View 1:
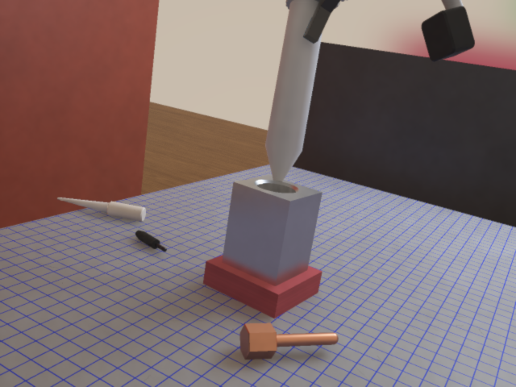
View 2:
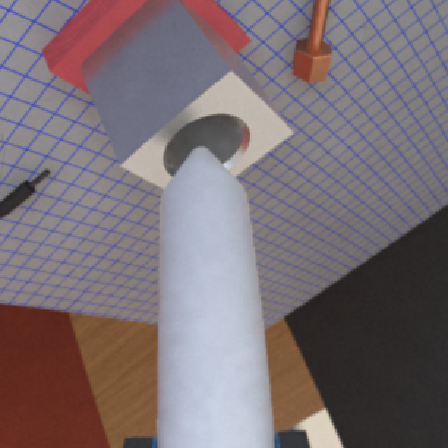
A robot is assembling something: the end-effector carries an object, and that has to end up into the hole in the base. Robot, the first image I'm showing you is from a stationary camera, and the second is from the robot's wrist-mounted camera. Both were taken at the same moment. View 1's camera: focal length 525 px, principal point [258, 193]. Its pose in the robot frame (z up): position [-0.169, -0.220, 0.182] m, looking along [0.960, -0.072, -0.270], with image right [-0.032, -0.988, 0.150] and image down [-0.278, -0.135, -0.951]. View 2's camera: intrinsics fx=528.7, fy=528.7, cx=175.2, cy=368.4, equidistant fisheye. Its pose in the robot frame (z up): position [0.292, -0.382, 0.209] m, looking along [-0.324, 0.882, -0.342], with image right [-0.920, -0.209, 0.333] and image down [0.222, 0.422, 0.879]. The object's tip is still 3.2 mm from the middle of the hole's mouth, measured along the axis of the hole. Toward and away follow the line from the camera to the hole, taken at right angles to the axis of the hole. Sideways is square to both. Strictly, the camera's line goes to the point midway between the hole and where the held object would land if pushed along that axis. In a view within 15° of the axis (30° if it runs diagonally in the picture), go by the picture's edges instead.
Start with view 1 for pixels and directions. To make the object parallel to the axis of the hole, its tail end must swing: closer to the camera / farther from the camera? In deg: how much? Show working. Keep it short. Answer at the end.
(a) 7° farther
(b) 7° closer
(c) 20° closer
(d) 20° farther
If it were straight, the object would be seen about 76° from end-on
It's seen about 96° from end-on
Its tail end leans 96 - 76 = 20° farther from the camera, so its tip points closer to the camera
=> c
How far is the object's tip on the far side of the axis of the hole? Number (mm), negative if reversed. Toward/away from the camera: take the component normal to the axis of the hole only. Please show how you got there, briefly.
View 1: tip at [277, 180], hole at [276, 186]
View 2: tip at [201, 154], hole at [207, 149]
Let g be the gap along the axis, d the offset away from view 1's camera, and s the offset to the right in view 1
s ≈ 0.2 mm
In view 1 it looks 4.1 mm out along the axis: 0.97 g + 0.25 d = 4.1
In view 2 it looks -2.9 mm across the axis (right is positive): -0.75 d + 0.66 s = -2.9
Solving: g = 3.2 mm, d = 4.0 mm
=> 4.0
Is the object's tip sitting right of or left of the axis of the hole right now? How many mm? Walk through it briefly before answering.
Tip at [277, 180], hole at [276, 186]
Gap along the axis ≈ 3.2 mm
Pushed straight in, it lands at [277, 185]
Its miss has a component of 0.2 px right
Scale that way ≈ 1.34 px/mm
Offset = 0.2 / 1.34 = 0.1 mm
=> 0.1 mm right
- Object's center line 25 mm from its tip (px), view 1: [283, 148]
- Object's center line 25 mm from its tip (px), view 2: [204, 202]
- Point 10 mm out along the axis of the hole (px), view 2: [218, 168]
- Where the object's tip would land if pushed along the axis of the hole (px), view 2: [197, 148]
